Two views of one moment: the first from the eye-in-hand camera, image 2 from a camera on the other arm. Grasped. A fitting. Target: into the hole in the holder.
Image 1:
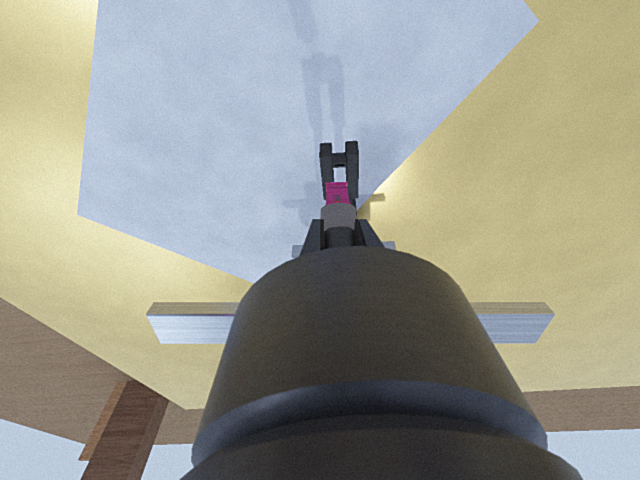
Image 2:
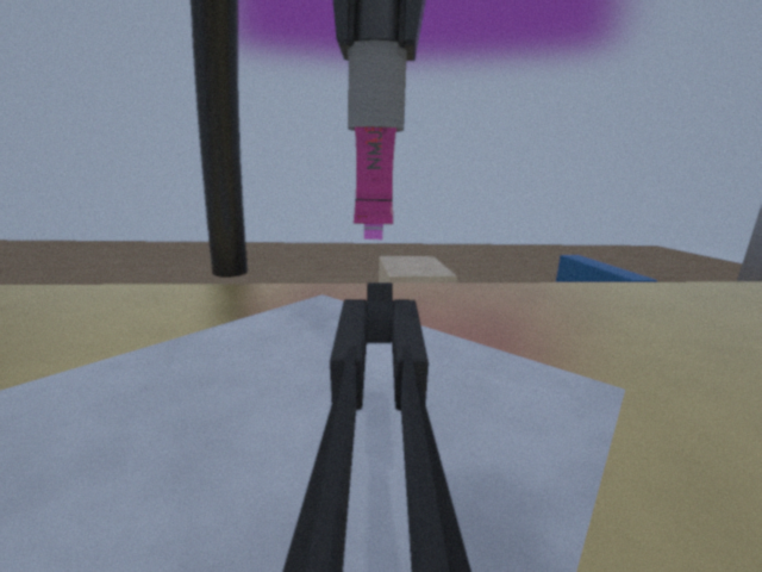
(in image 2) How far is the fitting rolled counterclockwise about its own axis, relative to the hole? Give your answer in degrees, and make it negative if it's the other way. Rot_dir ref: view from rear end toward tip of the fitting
-1
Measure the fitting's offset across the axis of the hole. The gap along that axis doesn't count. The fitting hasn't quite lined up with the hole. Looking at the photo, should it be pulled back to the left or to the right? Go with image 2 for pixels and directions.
It should be pulled back to the right.
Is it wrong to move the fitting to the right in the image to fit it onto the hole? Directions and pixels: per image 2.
No
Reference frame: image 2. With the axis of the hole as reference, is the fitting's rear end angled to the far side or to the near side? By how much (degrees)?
0°
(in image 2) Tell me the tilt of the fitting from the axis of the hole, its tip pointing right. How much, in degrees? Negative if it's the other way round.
-1
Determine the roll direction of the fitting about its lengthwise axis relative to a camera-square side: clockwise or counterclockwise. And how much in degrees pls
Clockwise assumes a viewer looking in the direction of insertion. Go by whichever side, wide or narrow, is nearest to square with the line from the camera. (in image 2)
Unclear from this view: probably between 8° clockwise and 22° counterclockwise. I'd look again from closer, or from another side.
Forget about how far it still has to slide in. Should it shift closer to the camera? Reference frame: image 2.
No
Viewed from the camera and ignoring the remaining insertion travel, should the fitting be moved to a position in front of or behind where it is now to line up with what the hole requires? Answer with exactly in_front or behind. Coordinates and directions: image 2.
behind
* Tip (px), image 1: [336, 182]
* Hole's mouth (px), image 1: [339, 165]
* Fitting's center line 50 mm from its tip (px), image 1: [338, 219]
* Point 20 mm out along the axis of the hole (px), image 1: [339, 175]
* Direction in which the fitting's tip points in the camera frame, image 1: [0.03, -0.56, 0.83]
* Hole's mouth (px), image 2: [379, 283]
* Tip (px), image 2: [373, 239]
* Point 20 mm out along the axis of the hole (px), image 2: [380, 230]
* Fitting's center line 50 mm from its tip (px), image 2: [376, 94]
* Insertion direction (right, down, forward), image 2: [-0.01, 0.99, 0.12]
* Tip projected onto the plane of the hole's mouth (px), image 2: [373, 284]
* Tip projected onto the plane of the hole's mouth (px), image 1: [336, 173]
